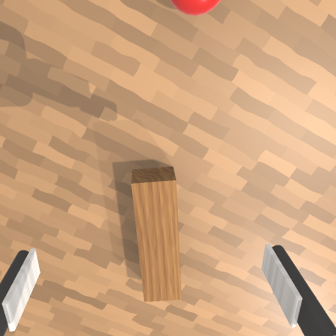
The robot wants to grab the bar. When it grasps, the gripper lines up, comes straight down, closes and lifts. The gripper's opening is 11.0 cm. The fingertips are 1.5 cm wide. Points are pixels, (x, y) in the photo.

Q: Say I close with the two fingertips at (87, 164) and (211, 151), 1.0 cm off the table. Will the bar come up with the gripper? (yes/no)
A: no
